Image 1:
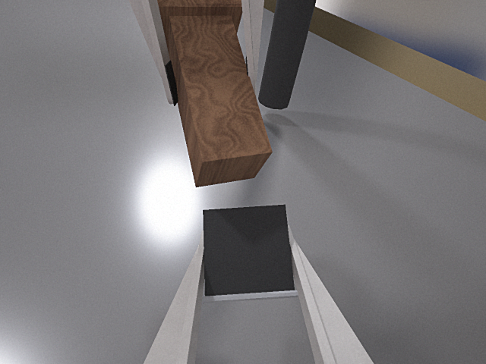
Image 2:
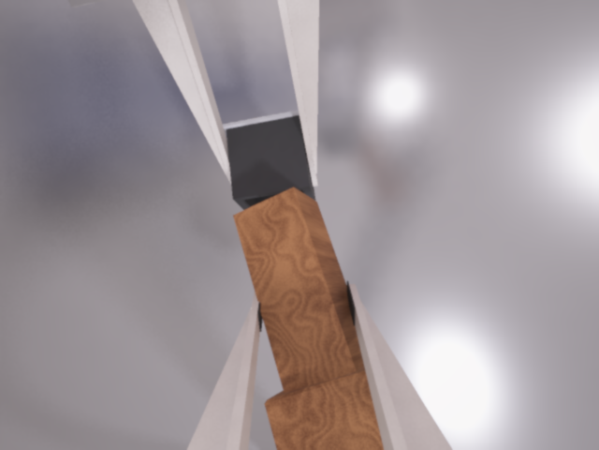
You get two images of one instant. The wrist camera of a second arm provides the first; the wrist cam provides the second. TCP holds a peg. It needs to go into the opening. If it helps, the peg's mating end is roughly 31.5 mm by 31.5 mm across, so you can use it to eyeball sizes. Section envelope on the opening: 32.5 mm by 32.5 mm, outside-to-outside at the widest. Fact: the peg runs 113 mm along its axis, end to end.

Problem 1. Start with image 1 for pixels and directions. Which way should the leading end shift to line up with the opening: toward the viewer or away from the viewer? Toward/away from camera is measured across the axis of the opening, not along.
away
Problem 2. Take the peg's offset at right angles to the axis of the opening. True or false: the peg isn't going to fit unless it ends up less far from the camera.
False
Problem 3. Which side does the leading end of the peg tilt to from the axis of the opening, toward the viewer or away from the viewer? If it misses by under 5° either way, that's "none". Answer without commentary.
none
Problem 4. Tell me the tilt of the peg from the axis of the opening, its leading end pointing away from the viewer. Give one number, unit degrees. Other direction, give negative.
1
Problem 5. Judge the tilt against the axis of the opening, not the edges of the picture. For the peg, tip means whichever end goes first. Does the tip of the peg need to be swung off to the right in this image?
No.
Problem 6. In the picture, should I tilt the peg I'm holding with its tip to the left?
Yes
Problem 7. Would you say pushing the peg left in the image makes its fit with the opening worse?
Yes
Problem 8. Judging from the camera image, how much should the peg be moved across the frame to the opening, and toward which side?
5.3 mm toward the right
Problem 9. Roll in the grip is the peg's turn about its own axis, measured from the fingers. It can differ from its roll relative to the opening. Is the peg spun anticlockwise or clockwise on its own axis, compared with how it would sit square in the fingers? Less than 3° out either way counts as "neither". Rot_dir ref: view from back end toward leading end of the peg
anticlockwise
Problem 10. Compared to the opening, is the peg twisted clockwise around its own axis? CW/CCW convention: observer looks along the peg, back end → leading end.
no
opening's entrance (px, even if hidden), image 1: [244, 216]
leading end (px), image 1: [231, 171]
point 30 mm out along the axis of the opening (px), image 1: [241, 167]
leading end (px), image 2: [277, 208]
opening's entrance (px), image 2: [278, 203]
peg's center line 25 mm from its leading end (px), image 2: [293, 257]
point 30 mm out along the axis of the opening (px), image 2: [284, 254]
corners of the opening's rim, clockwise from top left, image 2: [243, 200], [302, 190], [308, 206], [257, 214]
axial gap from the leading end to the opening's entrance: 13.8 mm
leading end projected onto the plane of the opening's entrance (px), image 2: [273, 181]
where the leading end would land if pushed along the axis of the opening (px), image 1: [233, 199]
